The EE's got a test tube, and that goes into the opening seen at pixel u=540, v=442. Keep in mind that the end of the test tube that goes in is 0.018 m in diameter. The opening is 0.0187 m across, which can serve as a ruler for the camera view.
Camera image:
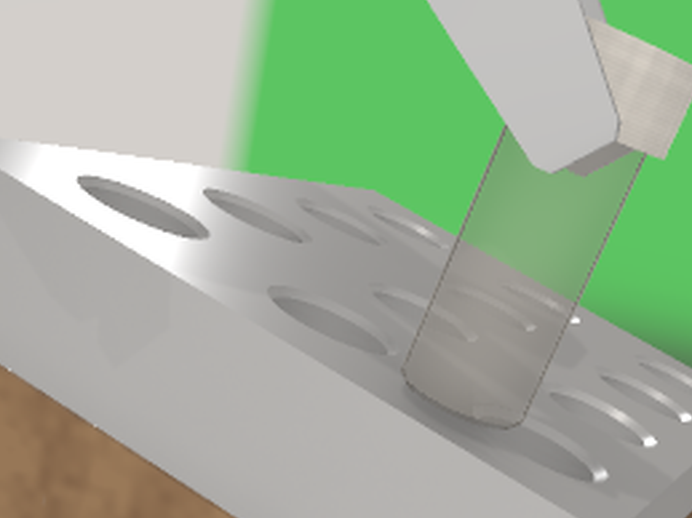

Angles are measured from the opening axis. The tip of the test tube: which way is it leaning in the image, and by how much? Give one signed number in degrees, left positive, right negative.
-3°

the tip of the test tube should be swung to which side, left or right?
left

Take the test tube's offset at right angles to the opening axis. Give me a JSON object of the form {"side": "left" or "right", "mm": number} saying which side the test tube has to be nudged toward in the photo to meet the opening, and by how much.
{"side": "right", "mm": 12}

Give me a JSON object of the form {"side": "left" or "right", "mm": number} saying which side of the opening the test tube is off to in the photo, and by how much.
{"side": "left", "mm": 12}

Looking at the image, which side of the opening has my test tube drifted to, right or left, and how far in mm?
Left, 12 mm

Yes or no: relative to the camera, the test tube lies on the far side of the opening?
No
